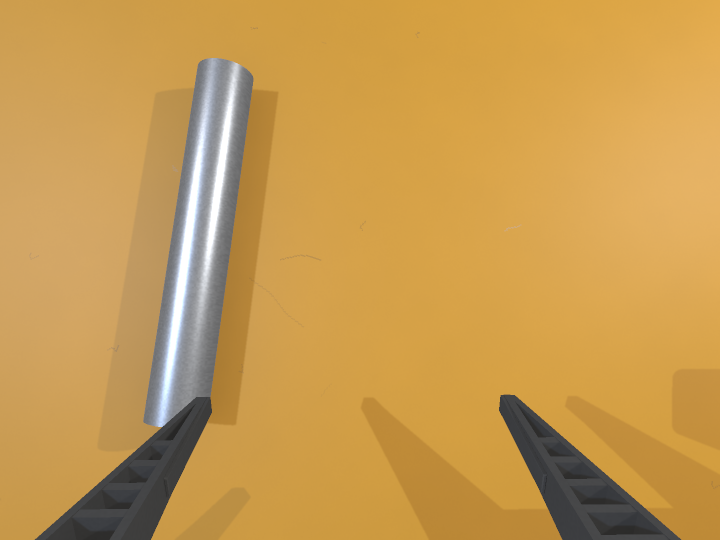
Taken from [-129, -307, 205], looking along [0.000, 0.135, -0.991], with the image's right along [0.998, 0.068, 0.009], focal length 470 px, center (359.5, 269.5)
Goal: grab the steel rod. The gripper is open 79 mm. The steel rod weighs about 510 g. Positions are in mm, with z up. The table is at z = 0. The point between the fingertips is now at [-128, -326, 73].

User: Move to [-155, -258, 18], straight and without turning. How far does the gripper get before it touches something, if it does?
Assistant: About 81 mm

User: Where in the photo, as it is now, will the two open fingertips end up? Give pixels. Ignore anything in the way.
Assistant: [203, 209] and [396, 208]

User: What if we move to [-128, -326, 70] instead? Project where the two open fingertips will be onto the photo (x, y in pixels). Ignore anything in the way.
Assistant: [214, 403] and [496, 401]

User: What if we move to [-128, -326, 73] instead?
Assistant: [211, 404] and [499, 402]
